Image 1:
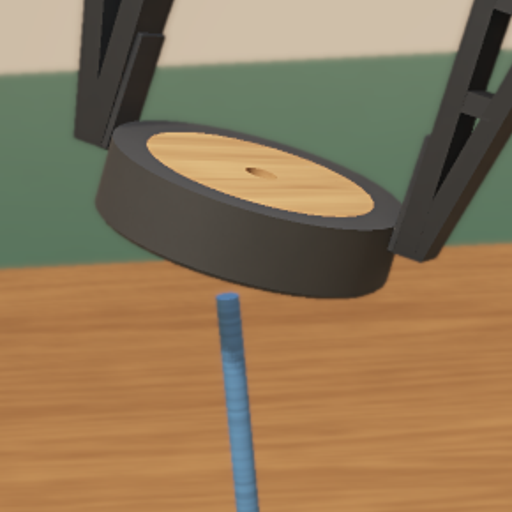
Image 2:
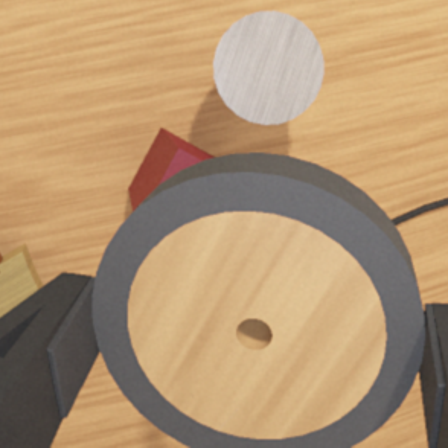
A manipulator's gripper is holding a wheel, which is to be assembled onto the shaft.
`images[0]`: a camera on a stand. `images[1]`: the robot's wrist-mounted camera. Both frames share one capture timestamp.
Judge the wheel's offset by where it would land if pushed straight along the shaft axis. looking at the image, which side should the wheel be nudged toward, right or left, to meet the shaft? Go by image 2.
right
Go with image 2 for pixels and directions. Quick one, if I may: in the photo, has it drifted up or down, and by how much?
Up, 17 mm
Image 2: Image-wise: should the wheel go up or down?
Down
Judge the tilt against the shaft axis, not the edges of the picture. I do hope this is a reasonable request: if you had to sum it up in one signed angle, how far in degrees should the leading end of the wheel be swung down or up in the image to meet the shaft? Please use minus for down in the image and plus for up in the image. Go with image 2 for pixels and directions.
-6°
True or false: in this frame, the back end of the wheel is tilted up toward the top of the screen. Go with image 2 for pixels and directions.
False
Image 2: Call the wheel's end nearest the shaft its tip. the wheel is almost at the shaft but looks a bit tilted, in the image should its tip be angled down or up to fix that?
its tip should be angled down.
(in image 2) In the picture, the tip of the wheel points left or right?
right
